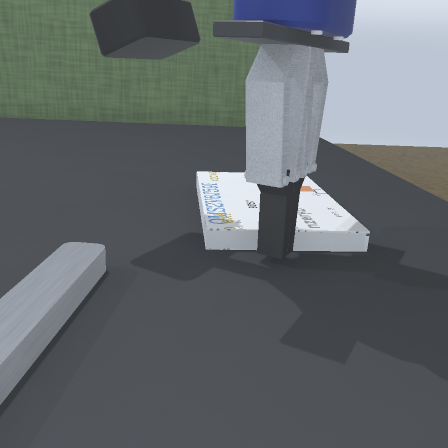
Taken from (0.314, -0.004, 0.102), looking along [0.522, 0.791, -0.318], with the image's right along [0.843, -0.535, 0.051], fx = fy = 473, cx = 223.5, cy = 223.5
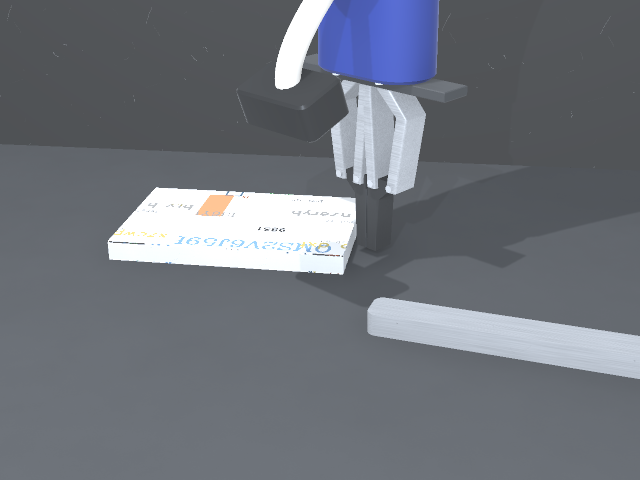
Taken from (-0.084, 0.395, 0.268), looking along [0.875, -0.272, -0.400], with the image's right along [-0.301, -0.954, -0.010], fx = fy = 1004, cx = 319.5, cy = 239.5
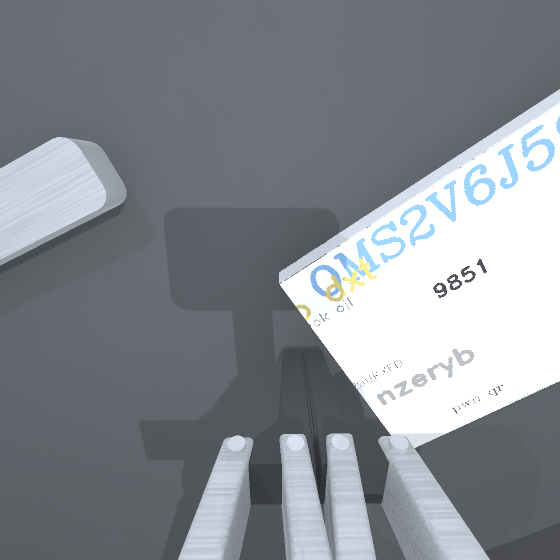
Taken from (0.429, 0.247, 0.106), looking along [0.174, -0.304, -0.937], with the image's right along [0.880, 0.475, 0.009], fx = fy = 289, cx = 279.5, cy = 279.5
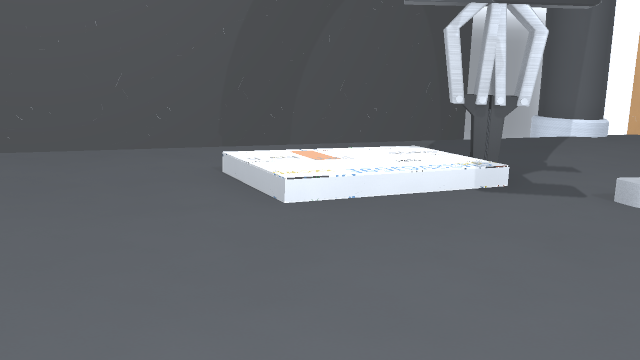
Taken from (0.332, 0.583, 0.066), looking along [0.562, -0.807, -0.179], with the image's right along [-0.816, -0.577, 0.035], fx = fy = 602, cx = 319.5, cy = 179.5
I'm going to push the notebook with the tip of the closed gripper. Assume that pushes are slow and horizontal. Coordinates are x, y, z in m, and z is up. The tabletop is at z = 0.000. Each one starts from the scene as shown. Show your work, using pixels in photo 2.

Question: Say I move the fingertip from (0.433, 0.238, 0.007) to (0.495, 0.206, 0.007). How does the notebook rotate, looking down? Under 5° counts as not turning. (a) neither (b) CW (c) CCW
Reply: Center of mass: (242, 227)
Path: (314, 279) to (332, 233)
Looking along the push, its line passes 0.062 m right of the center of mass.
Pushing on the right turns it counterclockwise.
Answer: c

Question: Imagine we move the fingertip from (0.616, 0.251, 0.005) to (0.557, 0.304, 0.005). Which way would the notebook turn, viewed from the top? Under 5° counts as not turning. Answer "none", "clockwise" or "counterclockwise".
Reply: Center of mass: (242, 227)
Path: (226, 182) to (170, 219)
Looking along the push, its line passes 0.054 m right of the center of mass.
Pushing on the right turns it counterclockwise.
Answer: counterclockwise
